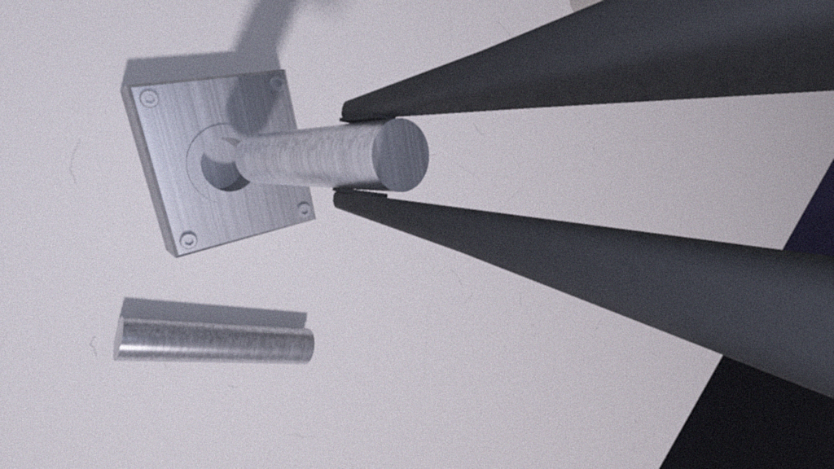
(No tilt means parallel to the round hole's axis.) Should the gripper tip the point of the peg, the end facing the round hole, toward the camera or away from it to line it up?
Away from it
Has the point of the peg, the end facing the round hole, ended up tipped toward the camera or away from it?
Toward the camera
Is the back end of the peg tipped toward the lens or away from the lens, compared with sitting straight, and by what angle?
Away from the lens, 5°
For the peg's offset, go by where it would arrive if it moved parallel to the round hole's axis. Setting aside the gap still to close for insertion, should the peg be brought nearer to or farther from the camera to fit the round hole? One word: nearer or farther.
nearer
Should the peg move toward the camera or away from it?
toward
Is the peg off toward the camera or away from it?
away
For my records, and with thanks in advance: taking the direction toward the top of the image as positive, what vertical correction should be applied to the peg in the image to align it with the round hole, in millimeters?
-2.7 mm
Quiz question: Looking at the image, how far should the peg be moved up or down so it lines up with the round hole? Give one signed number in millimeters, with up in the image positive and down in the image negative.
-2.7 mm
